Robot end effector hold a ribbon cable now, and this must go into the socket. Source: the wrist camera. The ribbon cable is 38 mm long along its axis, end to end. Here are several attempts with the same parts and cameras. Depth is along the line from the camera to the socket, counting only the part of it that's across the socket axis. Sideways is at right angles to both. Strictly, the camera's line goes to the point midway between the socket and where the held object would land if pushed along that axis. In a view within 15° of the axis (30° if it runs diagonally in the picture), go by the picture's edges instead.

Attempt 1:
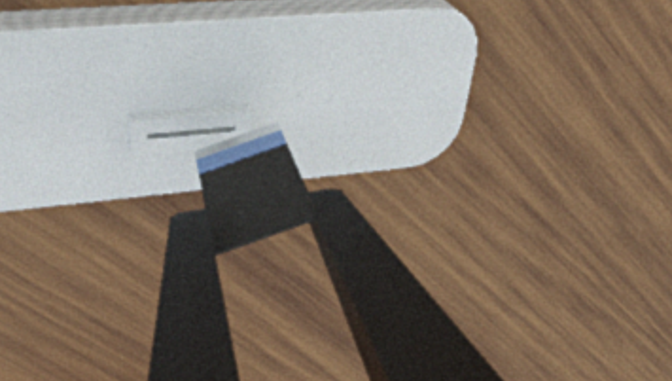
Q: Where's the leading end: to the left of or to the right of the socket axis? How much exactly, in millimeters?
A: 8 mm right
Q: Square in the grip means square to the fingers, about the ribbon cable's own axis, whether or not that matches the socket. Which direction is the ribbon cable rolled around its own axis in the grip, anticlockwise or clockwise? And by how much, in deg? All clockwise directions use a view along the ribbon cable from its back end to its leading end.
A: 12 degrees anticlockwise
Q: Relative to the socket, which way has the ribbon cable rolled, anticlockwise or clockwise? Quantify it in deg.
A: 21 degrees anticlockwise
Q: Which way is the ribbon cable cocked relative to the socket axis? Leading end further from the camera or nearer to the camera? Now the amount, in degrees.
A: 11 degrees further
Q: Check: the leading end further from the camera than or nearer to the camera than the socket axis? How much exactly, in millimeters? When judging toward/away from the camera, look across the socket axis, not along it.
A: 4 mm further

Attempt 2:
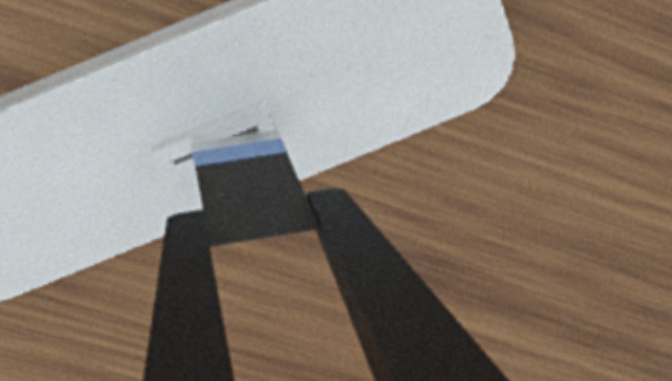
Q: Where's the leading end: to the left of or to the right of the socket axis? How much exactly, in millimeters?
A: 4 mm right
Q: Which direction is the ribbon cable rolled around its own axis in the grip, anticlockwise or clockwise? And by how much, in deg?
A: 0 degrees
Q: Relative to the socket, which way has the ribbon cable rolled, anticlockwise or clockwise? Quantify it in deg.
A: 15 degrees clockwise
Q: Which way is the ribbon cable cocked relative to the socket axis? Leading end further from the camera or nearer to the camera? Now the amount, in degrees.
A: 1 degree further
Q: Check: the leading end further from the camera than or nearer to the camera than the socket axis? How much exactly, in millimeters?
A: 1 mm nearer

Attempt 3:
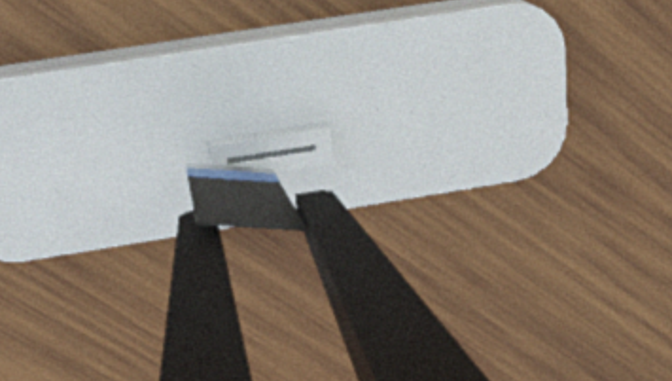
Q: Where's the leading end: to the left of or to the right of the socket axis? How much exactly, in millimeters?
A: 9 mm left
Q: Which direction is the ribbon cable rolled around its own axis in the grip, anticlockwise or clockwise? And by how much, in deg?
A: 13 degrees clockwise
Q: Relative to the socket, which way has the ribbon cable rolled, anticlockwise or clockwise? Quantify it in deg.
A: 13 degrees clockwise
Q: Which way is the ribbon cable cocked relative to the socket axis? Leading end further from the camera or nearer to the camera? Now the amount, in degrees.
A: 10 degrees further

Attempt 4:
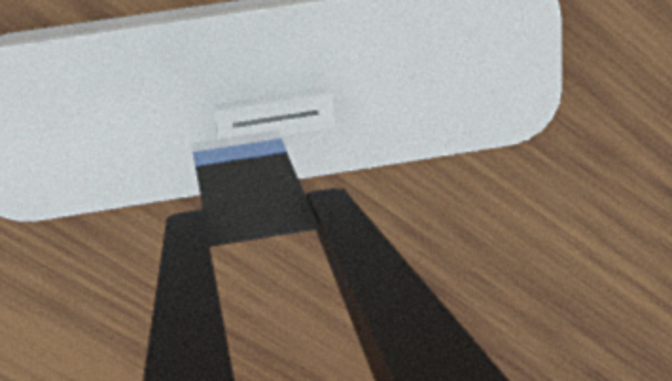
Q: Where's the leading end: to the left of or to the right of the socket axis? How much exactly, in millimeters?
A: 10 mm left
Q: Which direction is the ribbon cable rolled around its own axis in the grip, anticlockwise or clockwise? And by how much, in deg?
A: 0 degrees
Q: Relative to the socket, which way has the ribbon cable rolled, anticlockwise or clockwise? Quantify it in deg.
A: 0 degrees
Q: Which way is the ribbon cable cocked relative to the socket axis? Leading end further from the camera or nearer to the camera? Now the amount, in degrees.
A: 0 degrees

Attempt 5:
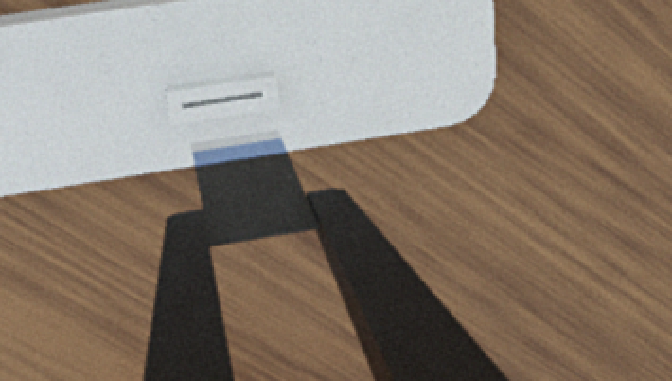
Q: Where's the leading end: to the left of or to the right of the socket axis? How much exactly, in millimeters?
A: 0 mm
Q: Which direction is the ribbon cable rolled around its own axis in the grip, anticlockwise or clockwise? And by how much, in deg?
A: 0 degrees
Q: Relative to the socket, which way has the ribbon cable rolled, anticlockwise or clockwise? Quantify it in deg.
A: 0 degrees
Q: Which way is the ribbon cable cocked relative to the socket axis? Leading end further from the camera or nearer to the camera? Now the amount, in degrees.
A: 0 degrees
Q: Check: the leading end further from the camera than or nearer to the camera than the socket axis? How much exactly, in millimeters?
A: 0 mm

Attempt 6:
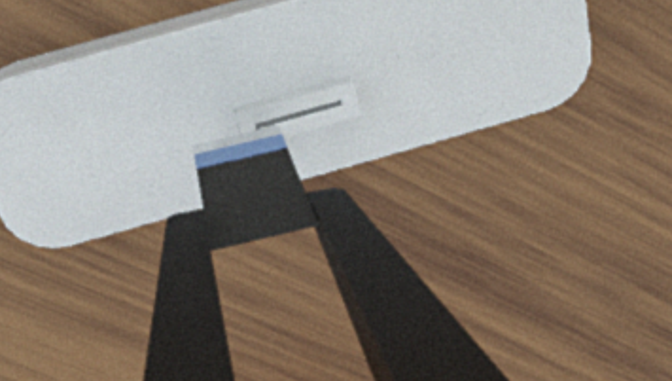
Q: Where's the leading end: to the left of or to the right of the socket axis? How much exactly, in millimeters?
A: 14 mm left
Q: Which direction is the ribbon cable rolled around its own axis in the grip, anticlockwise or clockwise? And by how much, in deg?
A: 5 degrees anticlockwise
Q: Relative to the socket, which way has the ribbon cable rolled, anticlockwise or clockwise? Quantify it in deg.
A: 3 degrees clockwise
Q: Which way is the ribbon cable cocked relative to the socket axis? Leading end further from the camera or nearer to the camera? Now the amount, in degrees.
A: 0 degrees

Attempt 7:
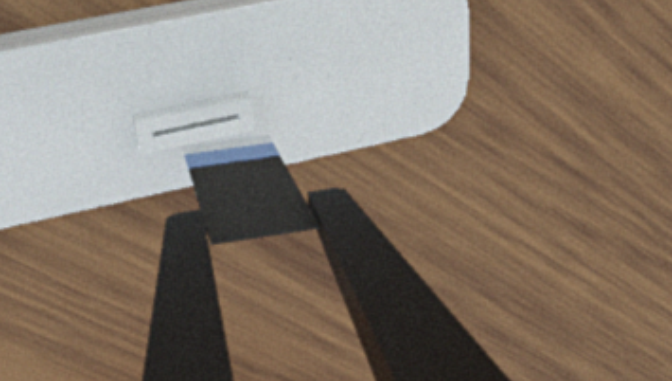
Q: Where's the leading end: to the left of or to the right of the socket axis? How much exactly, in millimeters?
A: 4 mm right
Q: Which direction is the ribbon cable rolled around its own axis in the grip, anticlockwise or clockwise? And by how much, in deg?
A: 3 degrees clockwise
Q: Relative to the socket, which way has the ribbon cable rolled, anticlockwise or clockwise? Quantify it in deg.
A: 3 degrees clockwise
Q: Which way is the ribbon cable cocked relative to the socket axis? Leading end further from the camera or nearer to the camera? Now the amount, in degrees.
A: 7 degrees further

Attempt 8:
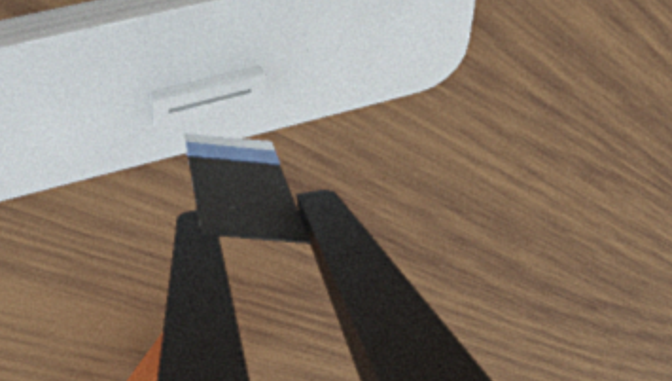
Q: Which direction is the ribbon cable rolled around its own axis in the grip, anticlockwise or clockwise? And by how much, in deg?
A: 16 degrees clockwise
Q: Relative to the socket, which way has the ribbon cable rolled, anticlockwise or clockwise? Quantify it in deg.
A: 16 degrees clockwise
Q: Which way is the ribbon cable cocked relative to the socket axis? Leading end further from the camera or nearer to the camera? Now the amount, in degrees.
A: 21 degrees further
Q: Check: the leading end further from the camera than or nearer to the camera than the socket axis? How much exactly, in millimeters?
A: 0 mm
